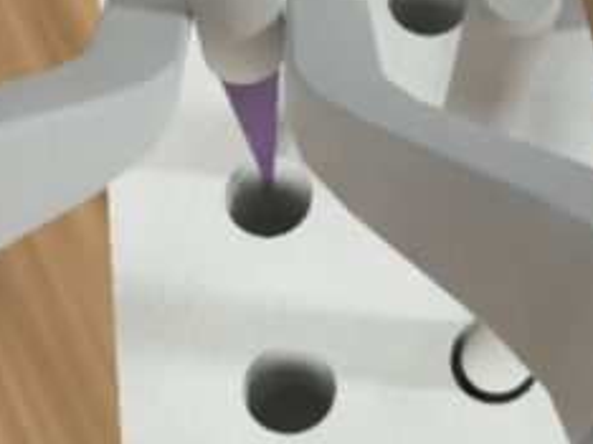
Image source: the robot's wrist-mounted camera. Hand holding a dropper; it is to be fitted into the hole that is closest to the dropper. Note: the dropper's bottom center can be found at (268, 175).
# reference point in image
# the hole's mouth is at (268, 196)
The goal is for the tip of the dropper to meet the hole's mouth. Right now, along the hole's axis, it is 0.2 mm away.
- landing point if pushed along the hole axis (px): (268, 176)
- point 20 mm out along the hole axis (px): (260, 136)

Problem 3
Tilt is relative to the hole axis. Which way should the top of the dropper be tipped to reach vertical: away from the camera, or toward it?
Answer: toward
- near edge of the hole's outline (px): (273, 237)

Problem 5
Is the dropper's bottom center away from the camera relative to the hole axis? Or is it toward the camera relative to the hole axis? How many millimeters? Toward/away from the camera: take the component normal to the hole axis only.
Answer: 2.7 mm away

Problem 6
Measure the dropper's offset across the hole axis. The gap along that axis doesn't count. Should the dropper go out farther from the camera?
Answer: No
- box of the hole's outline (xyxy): [224, 155, 312, 238]
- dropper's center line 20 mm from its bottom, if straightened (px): (260, 113)
